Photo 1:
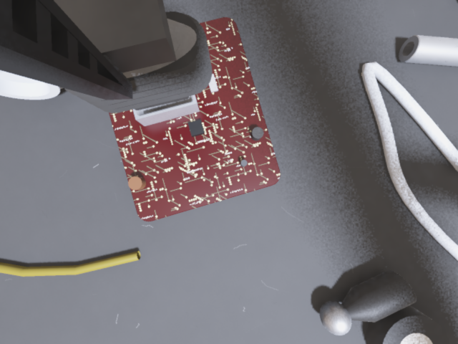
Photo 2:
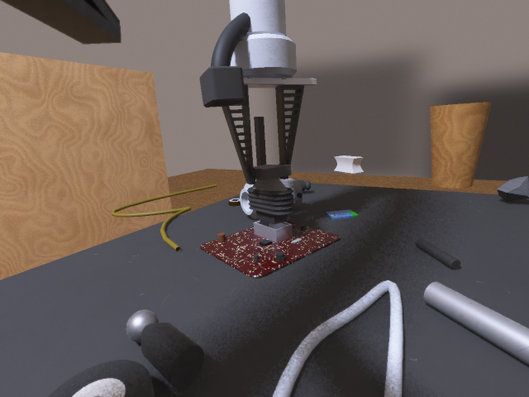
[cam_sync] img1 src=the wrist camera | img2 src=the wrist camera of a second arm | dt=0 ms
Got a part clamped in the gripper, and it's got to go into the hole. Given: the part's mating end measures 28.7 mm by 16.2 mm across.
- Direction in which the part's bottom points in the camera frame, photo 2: [0.10, 0.98, 0.20]
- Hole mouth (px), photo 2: (272, 223)
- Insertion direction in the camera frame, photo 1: [-0.05, 0.03, 1.00]
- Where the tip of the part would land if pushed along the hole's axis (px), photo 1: (161, 93)
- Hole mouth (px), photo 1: (161, 92)

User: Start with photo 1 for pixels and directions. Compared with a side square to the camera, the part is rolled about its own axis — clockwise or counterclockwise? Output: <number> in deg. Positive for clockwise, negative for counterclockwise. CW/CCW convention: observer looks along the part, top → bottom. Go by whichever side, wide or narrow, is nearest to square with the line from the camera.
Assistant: 26.1
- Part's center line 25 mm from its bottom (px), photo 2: (269, 195)
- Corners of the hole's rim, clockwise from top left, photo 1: (129, 84), (183, 70), (192, 100), (138, 114)

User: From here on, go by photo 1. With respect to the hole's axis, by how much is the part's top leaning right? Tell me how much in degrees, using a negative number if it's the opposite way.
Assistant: -3.3

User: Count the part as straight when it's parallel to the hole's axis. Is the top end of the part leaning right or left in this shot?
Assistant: Left.
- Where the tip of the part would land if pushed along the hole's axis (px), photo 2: (272, 223)
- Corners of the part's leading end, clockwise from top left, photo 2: (257, 220), (269, 216), (286, 220), (274, 224)
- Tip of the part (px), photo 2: (271, 220)
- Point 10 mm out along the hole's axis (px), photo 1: (155, 83)

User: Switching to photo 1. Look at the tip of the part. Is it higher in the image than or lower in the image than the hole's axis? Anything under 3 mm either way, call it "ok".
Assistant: ok

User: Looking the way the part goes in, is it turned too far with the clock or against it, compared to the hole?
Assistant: With it

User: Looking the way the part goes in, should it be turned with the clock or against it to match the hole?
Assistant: Against it

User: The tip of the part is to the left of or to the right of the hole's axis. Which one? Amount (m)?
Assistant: 0.0002 m right
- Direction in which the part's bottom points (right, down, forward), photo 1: [0.01, 0.01, 1.00]

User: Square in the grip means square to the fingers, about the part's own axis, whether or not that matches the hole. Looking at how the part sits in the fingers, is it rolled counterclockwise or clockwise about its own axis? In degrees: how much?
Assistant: 9.3° counterclockwise
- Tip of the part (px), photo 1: (159, 90)
